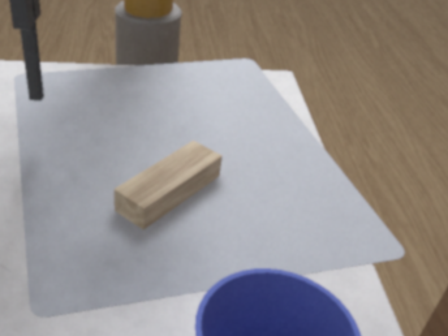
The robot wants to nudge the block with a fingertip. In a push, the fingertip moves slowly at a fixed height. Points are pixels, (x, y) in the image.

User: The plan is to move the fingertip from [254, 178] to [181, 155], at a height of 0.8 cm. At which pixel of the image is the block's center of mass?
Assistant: [170, 182]

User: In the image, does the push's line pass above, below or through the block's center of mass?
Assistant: Above it

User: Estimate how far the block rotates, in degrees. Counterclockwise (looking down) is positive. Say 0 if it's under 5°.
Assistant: 32
